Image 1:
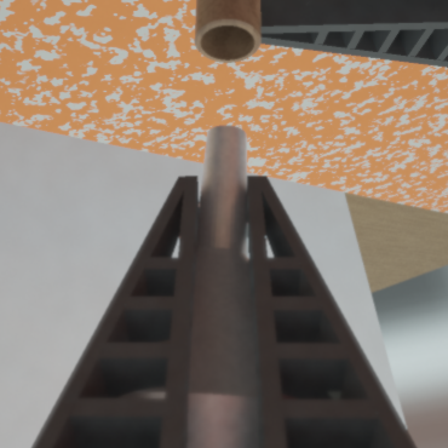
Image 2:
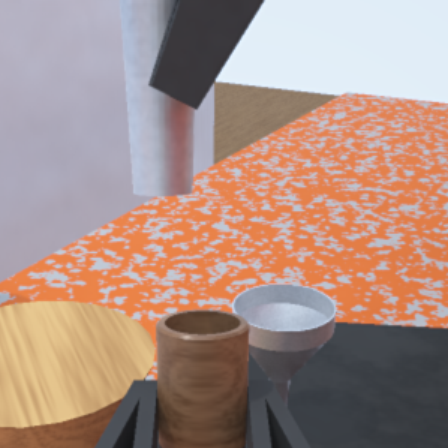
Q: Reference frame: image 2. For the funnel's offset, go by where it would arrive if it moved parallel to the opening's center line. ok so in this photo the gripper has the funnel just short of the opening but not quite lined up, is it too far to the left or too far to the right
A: too far to the left
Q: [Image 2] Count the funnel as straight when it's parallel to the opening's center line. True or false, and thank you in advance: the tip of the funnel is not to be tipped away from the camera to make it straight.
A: False
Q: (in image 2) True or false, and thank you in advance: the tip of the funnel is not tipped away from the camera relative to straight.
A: True
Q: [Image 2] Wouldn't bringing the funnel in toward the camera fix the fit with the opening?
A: No
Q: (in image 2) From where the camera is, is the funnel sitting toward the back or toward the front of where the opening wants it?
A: front
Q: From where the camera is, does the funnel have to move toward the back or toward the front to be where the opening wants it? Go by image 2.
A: back
